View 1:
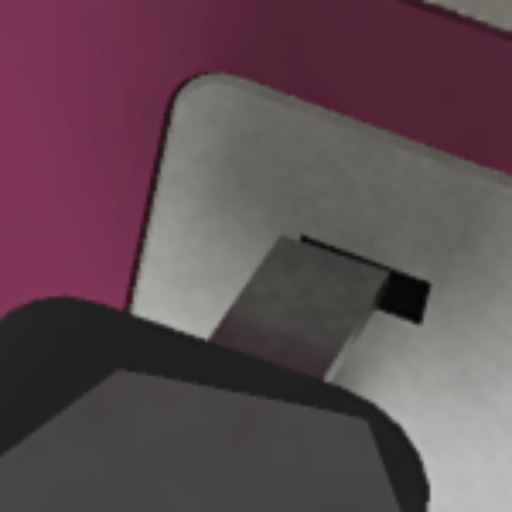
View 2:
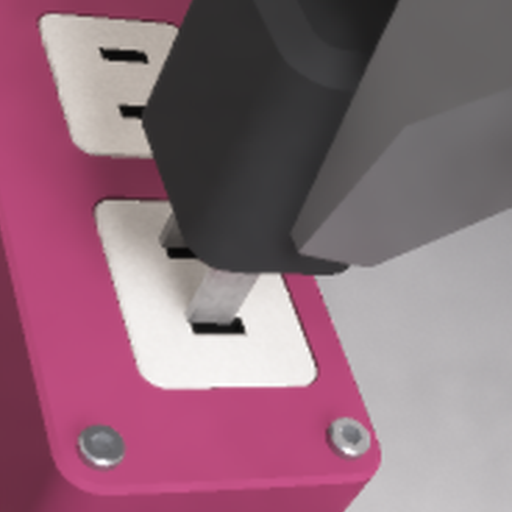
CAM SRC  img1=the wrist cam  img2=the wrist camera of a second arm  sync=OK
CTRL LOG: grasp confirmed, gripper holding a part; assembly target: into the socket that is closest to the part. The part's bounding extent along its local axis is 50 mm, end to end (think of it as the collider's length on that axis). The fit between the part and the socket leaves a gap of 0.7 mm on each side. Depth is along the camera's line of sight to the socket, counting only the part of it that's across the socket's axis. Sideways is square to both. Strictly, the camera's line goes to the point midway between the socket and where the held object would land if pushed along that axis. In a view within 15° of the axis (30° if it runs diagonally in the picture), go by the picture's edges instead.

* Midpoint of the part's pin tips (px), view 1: [313, 355]
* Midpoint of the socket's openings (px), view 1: [338, 373]
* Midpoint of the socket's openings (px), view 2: [204, 287]
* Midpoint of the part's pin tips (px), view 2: [193, 282]
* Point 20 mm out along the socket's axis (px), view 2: [260, 182]
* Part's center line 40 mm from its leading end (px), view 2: [317, 52]
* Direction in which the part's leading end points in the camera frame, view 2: [-0.26, 0.63, 0.74]
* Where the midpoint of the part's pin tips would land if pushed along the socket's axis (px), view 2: [192, 283]
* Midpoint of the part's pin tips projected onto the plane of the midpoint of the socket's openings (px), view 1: [315, 353]
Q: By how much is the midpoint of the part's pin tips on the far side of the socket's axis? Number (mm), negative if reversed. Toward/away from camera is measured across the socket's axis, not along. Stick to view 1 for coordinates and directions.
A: 0
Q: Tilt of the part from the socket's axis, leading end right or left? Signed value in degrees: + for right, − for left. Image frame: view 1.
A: -1
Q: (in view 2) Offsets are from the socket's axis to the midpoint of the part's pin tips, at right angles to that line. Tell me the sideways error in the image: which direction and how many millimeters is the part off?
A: Left, 2 mm
